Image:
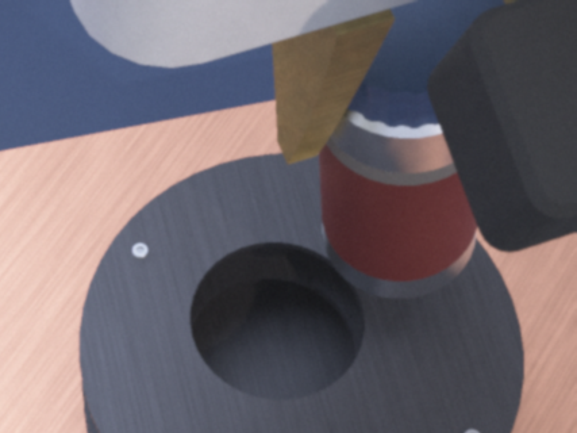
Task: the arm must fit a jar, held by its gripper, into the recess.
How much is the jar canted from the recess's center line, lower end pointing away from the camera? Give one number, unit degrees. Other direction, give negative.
4
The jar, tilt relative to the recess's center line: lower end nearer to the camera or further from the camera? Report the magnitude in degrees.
further, 4°
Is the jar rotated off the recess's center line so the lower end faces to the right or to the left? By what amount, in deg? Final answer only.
right, 7°
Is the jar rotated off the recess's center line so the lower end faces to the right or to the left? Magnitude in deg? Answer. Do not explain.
right, 7°
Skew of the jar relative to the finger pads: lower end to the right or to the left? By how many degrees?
right, 8°
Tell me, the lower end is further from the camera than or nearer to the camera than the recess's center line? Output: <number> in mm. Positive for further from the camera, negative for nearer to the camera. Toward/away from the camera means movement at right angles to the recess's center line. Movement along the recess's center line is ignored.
22
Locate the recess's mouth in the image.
[277, 319]
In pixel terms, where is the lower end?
[398, 233]
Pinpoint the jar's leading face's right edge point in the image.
[465, 246]
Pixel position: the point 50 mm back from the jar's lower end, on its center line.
[404, 126]
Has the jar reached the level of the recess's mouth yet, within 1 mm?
no
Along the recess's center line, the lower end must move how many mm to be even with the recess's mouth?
17 mm
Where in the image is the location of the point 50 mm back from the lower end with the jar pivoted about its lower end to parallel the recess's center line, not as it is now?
[436, 118]
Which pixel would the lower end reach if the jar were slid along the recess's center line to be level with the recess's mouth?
[387, 265]
